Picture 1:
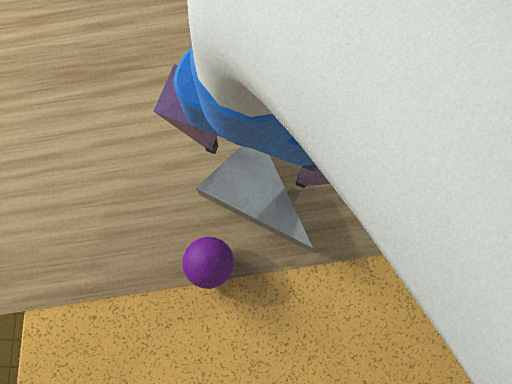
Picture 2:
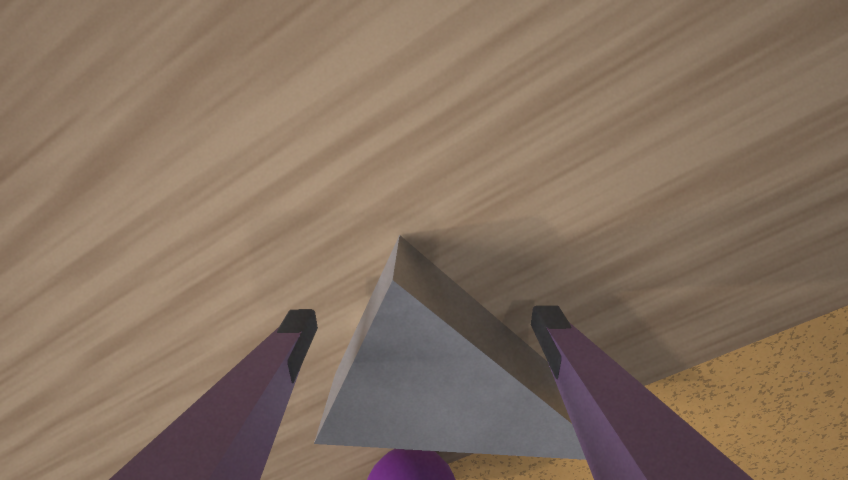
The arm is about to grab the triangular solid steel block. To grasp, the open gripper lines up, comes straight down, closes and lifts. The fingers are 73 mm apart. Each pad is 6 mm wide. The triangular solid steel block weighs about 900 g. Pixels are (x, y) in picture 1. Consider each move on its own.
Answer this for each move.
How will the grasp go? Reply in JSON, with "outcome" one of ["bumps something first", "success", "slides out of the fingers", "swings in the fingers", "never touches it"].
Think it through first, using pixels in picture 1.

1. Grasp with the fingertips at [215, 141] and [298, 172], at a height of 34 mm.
Way in: clear.
Between the pads: nothing. They close 2 mm short of it.
Answer: {"outcome": "never touches it"}

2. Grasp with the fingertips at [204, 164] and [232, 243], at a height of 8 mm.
Way in: a finger hits the ball at [230, 252].
Answer: {"outcome": "bumps something first"}
